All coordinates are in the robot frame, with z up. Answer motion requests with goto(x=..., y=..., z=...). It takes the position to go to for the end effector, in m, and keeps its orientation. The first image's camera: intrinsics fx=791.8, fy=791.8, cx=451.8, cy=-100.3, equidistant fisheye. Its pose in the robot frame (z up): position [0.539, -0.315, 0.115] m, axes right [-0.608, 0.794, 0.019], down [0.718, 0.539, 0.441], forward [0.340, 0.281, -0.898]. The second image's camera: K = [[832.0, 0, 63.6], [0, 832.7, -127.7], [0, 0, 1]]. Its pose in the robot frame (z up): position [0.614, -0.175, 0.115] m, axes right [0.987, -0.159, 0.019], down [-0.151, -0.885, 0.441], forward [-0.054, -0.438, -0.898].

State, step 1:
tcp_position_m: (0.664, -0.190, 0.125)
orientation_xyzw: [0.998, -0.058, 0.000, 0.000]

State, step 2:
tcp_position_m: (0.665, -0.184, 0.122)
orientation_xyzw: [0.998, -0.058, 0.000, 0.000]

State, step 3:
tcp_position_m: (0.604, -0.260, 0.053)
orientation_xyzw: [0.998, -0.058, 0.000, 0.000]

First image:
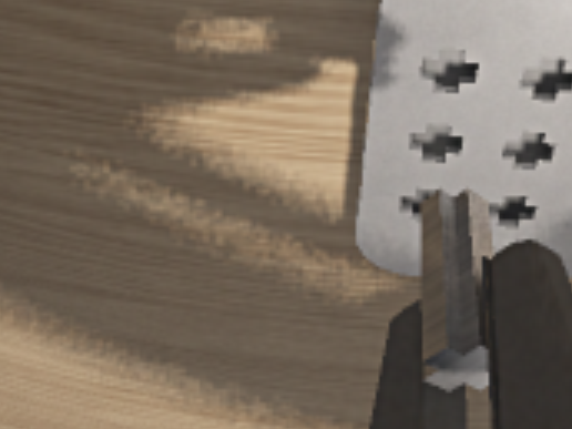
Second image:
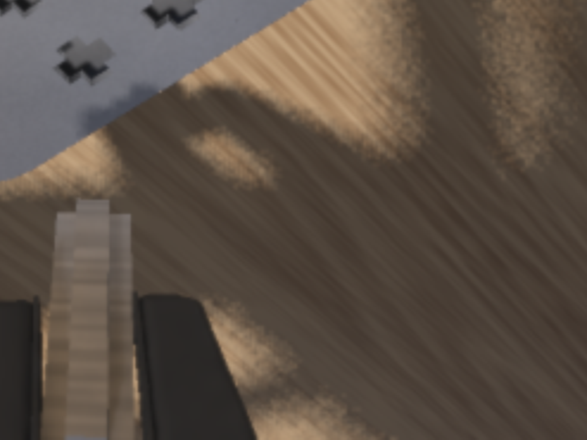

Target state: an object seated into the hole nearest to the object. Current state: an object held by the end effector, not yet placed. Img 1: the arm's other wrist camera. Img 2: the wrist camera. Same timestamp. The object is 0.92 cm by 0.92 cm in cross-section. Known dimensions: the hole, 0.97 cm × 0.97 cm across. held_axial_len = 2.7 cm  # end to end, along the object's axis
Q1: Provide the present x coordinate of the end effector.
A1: 0.604
